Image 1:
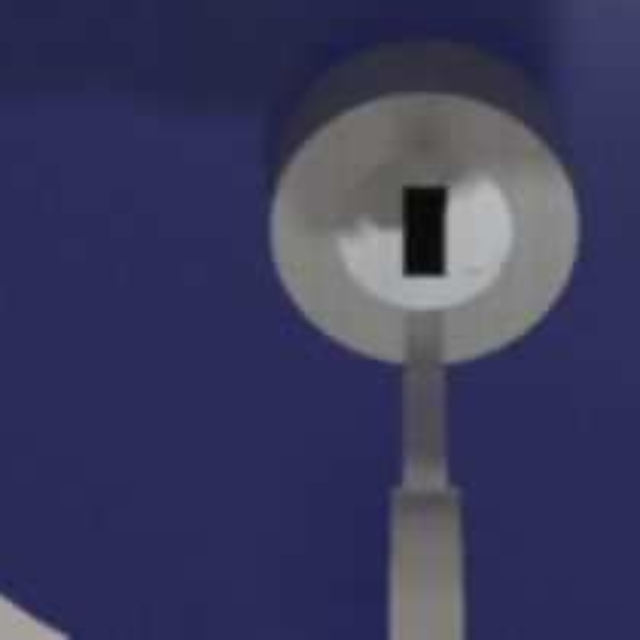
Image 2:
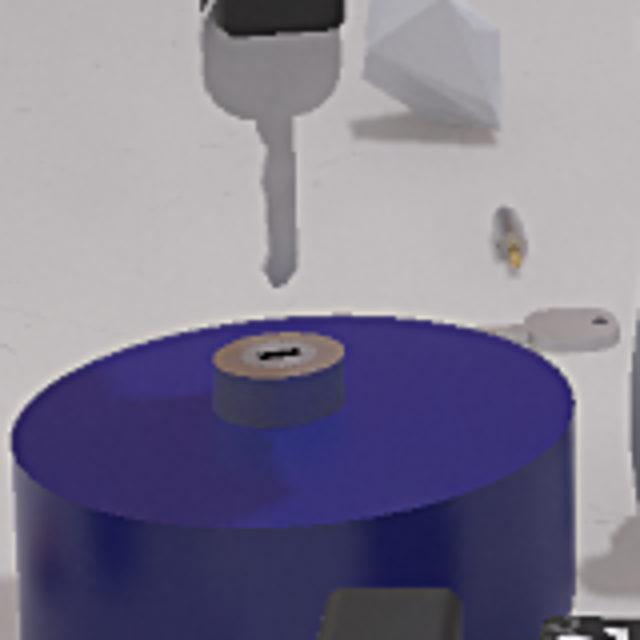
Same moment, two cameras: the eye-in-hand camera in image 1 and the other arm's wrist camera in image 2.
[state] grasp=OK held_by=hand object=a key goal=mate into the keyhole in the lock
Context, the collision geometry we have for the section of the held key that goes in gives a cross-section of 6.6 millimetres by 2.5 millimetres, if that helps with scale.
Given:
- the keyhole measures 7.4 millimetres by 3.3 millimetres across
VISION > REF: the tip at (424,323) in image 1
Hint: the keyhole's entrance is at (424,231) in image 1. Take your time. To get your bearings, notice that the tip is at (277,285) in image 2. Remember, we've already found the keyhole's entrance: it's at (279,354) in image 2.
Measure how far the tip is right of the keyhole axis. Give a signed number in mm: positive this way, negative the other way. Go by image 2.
0.0

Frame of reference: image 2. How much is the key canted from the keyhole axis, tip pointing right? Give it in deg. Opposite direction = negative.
0
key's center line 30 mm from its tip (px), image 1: (425,607)
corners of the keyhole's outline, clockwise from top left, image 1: (401,186), (447,186), (447,276), (401,276)
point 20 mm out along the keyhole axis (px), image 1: (424,386)
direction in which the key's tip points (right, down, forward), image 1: [0.00, -0.34, 0.94]
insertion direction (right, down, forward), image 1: [0.00, -0.34, 0.94]
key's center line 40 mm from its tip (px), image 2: (271,54)
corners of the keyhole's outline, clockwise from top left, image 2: (255,354), (298,348), (302,354), (259,360)
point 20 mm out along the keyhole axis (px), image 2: (276,241)
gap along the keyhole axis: 12.4 mm
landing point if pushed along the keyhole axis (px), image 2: (279,354)
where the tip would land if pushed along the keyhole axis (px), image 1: (424,231)
